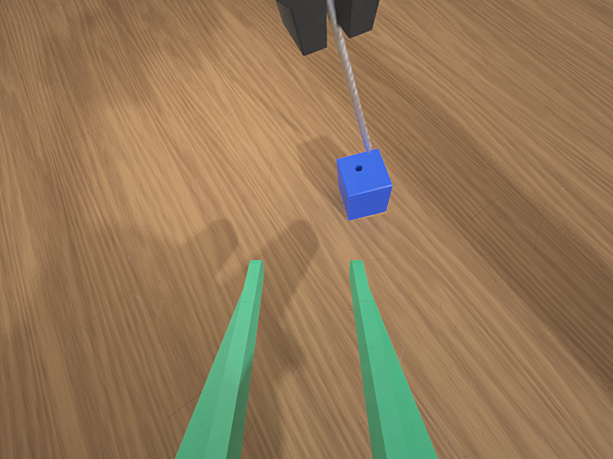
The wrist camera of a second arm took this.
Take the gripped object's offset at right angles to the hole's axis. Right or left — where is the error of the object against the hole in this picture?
Right
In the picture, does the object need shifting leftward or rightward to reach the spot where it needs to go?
It needs shifting leftward.
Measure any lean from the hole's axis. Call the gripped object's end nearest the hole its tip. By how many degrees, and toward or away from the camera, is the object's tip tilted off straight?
2 degrees, toward the camera.
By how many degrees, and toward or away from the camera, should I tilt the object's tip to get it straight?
2 degrees, away from the camera.
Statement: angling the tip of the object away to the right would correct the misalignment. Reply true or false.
false
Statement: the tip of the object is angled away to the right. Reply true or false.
true
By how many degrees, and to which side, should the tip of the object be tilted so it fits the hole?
13° to the left
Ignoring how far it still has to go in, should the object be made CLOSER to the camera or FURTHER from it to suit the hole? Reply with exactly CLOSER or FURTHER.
CLOSER
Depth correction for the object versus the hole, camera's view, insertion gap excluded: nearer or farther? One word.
nearer
